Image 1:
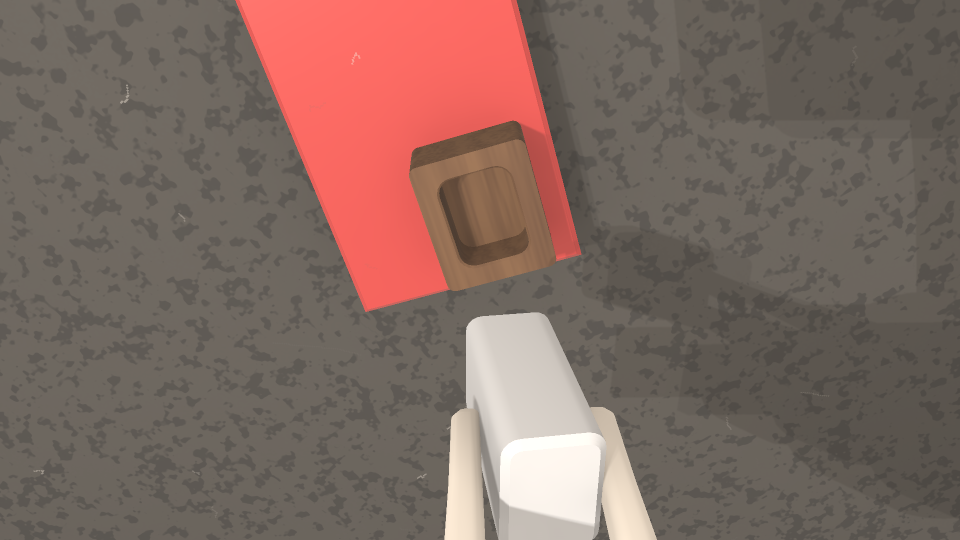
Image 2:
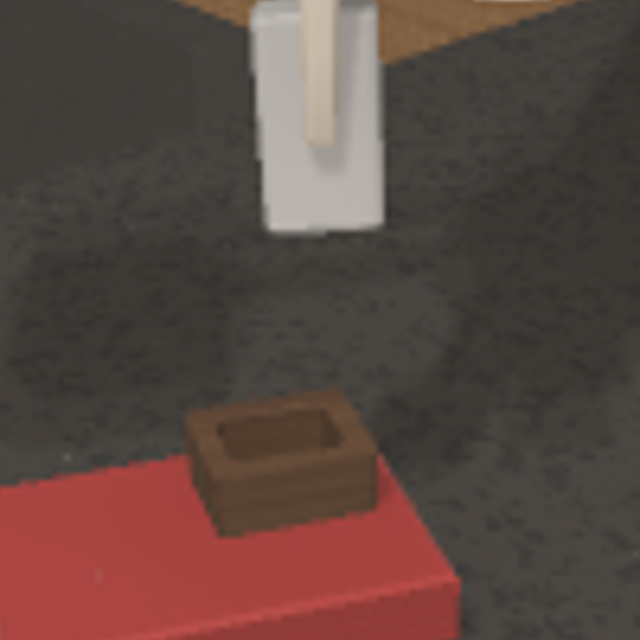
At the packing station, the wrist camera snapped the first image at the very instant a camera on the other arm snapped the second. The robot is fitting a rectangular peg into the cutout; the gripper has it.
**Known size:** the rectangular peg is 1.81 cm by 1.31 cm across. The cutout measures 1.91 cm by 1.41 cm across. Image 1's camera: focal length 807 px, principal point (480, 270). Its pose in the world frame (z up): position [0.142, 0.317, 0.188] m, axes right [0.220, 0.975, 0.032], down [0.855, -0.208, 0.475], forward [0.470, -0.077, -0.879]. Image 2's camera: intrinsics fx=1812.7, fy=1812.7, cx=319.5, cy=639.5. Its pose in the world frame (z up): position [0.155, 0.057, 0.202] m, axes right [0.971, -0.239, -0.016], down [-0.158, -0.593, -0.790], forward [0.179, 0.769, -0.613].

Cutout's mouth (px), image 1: (484, 218)
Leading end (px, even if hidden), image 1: (506, 361)
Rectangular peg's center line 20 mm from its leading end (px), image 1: (532, 439)
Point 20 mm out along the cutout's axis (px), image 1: (489, 267)
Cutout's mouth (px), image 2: (279, 432)
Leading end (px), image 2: (325, 220)
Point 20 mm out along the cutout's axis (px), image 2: (276, 323)
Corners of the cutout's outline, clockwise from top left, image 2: (213, 421), (322, 402), (348, 444), (234, 464)
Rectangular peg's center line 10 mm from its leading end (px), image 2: (321, 155)
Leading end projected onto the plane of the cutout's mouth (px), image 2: (328, 424)
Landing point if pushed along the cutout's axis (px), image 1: (495, 255)

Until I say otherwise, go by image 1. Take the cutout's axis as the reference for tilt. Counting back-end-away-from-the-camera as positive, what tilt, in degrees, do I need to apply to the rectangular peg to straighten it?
2 degrees

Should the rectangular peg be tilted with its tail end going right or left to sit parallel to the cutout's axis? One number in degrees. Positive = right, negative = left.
-7

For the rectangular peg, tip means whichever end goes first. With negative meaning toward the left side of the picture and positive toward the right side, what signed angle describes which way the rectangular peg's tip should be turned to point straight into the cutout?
+7°

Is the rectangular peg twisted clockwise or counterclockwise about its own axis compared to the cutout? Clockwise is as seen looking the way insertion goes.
Clockwise

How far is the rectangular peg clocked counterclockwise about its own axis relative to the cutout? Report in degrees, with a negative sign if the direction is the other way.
-16

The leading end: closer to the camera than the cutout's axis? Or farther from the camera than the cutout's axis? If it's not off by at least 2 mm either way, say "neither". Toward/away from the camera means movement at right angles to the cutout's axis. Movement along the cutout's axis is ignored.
Farther

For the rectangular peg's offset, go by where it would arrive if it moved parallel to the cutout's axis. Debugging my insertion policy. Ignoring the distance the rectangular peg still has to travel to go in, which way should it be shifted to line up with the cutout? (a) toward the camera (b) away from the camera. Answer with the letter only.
a

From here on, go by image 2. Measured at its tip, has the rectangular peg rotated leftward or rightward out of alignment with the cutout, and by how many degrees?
Rightward, 2°

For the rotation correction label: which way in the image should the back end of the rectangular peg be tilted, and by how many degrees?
Right, 2°
